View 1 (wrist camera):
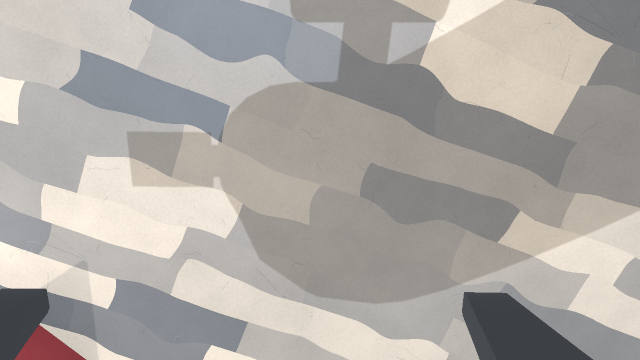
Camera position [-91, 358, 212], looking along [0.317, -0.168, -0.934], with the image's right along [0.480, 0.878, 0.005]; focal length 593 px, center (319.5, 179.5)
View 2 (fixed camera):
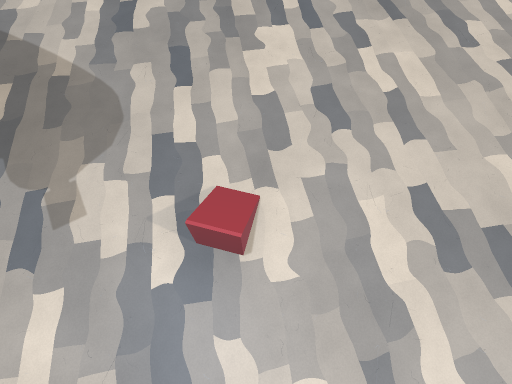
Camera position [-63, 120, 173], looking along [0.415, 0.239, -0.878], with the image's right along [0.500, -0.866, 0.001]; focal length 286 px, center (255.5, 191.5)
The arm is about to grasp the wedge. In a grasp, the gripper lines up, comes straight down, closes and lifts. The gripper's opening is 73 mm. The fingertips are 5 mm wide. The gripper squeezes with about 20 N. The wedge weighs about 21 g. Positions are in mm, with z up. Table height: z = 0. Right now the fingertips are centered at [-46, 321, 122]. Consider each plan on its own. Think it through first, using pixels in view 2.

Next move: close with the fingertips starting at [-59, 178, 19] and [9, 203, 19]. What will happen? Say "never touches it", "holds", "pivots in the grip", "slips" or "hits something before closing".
Open fingertips: [163, 278] and [200, 164]
Their height above the table: 19 mm
Way in: clear.
Between the pads: nothing. They close 4 mm to the side of it.
Answer: never touches it

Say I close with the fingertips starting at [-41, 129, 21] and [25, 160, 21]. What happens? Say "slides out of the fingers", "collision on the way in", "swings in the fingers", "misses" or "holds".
Open fingertips: [261, 295] and [269, 174]
Their height above the table: 21 mm
Way in: clear.
Between the pads: nothing. They close 7 mm to the side of it.
Answer: misses
